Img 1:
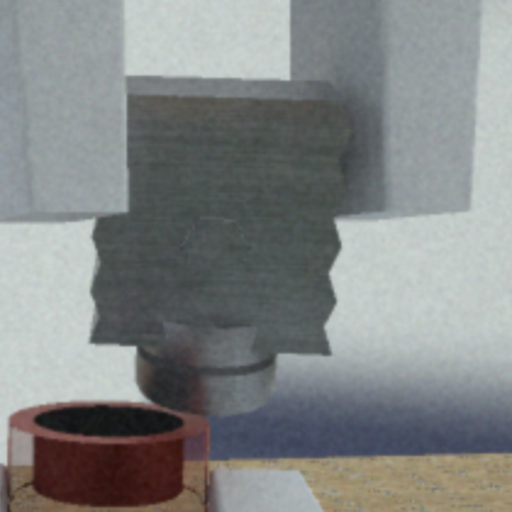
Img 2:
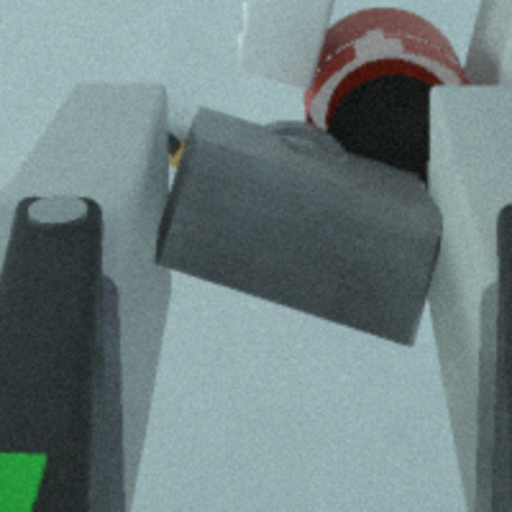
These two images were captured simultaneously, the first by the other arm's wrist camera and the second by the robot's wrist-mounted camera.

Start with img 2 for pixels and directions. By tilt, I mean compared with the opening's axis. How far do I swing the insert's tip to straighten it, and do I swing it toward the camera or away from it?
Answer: 12°, toward the camera

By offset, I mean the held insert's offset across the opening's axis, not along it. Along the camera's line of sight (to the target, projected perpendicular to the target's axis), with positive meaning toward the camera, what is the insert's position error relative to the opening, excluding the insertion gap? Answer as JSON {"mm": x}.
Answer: {"mm": -3.9}

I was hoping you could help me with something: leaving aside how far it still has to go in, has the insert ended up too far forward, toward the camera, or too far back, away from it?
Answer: back

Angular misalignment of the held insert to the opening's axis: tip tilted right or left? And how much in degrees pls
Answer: 3° left

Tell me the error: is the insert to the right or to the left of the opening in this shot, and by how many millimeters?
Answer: To the left, 13.0 millimeters

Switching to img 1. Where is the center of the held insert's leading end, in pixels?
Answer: (204, 388)

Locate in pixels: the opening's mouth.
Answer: (108, 420)

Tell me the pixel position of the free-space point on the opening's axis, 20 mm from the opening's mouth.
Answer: (111, 236)

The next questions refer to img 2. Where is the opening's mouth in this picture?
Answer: (395, 141)

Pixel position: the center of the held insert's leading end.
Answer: (289, 187)

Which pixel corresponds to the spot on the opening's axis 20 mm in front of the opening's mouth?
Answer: (408, 204)

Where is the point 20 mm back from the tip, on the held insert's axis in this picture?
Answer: (295, 214)

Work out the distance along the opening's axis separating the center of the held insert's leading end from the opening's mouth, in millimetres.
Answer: 2.2

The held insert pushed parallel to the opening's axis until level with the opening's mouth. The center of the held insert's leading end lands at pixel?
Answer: (289, 180)

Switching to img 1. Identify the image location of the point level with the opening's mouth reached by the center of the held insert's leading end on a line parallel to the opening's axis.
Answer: (203, 407)

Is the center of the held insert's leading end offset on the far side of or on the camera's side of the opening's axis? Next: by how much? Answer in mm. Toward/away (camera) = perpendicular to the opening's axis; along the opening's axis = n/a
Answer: 8.6 mm to the far side

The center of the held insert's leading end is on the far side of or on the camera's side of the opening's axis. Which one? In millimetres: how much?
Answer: 8.6 mm to the far side
